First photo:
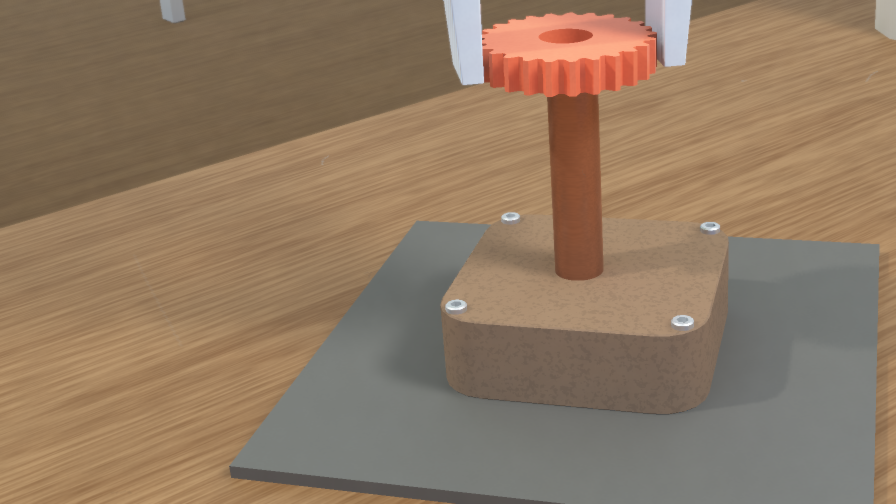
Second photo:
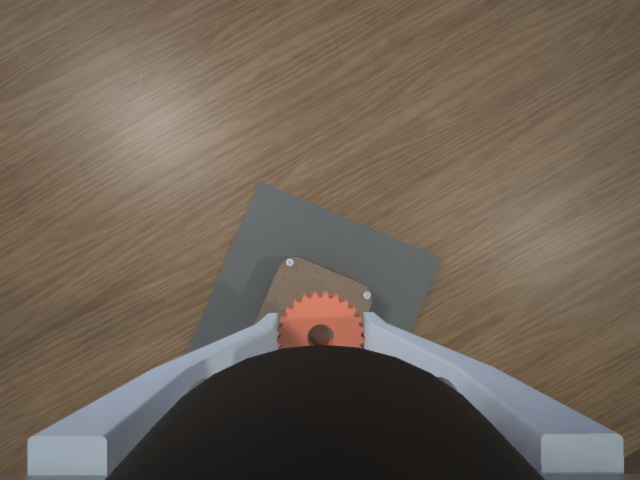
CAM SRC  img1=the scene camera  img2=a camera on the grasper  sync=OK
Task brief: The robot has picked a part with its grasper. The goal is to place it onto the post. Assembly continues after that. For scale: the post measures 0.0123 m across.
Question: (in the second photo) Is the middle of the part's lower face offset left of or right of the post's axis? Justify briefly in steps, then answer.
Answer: Leading end at (320, 333), post at (317, 338)
Gap along the axis ≈ 1.3 mm
Pushed straight on, it lands at (320, 332)
Its miss has a component of 3.7 px right
Scale that way ≈ 2.02 px/mm
Offset = 3.7 / 2.02 = 1.8 mm
=> Right

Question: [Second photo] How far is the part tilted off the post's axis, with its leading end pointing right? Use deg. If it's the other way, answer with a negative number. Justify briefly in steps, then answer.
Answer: Leading end at (320, 333)
10 mm back along its center line: (320, 339)
If it were straight, that would be at (321, 338)
The difference has a component of 0.4 px left
At about 2.16 px/mm, that's 0.4 / 2.16 = 0.2 mm
Its back end leans asin(0.2 / 10) = 1° that way, so its leading end points right
=> 1

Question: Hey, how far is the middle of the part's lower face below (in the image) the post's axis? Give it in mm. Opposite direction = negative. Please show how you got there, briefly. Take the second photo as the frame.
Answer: Leading end at (320, 333), post at (317, 338)
Gap along the axis ≈ 1.3 mm
Pushed straight on, it lands at (320, 332)
Its miss has a component of 6.2 px up in the image
Scale that way ≈ 2.03 px/mm
Offset = 6.2 / 2.03 = 3.1 mm
=> -3.1
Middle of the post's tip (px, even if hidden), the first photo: (571, 69)
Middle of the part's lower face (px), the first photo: (566, 68)
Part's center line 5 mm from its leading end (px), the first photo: (565, 48)
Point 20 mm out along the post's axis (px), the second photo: (317, 351)
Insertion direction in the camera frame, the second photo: [-0.01, 0.02, 1.00]
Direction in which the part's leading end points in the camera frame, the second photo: [0.01, 0.02, 1.00]
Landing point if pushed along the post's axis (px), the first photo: (566, 74)
